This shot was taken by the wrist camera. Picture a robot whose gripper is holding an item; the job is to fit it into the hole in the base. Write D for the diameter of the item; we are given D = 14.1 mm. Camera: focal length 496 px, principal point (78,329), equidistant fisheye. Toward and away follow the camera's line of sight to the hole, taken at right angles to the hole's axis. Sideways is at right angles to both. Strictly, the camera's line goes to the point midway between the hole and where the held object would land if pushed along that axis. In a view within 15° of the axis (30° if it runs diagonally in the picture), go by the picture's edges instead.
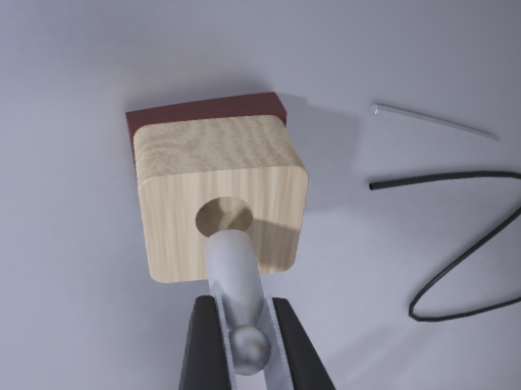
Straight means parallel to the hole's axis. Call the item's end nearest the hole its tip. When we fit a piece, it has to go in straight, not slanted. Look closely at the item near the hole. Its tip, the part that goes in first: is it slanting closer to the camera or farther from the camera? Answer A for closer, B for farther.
A
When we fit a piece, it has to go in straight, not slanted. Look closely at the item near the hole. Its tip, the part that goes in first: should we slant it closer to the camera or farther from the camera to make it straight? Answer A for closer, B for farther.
B
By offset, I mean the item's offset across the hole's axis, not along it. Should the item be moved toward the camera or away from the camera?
toward the camera
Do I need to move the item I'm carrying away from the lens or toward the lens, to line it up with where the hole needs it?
I need to move it toward the lens.
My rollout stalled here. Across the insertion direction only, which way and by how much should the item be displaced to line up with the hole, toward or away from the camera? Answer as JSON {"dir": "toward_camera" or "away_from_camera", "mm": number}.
{"dir": "toward_camera", "mm": 4.7}
